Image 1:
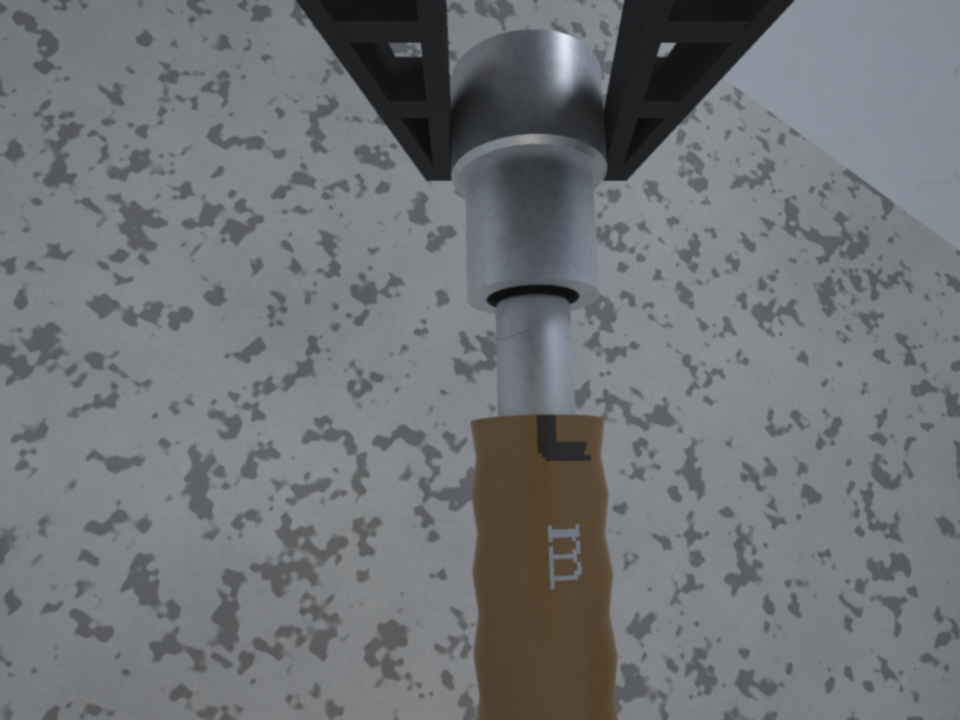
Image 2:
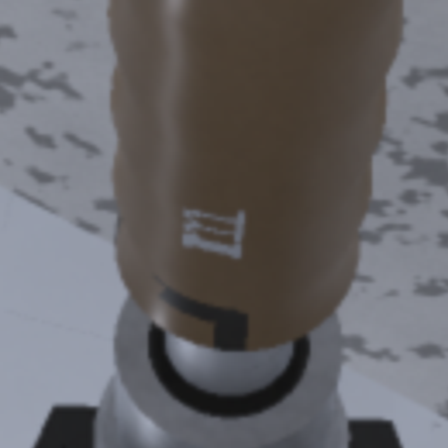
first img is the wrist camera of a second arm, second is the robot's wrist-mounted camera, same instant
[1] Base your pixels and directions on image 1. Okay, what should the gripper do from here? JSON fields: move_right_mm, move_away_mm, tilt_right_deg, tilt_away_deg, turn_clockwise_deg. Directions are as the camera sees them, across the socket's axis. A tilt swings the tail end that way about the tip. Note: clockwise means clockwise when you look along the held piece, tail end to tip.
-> {"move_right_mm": 0.0, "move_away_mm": -0.1, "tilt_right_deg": 0, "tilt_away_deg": 0, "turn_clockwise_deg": 0}
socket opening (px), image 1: [532, 298]
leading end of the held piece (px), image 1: [532, 304]
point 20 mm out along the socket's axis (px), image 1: [539, 496]
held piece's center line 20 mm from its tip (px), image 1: [539, 502]
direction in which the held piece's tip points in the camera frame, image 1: [-0.02, -0.98, 0.19]
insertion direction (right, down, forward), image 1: [-0.02, -0.98, 0.19]
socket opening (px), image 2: [228, 343]
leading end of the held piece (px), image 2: [229, 338]
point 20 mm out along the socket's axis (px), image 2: [242, 173]
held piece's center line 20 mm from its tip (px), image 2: [243, 166]
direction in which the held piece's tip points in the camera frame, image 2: [-0.01, 0.48, 0.88]
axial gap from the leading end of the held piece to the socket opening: 0.0006 m
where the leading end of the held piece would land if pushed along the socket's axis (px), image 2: [229, 342]
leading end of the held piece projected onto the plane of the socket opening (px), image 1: [532, 299]
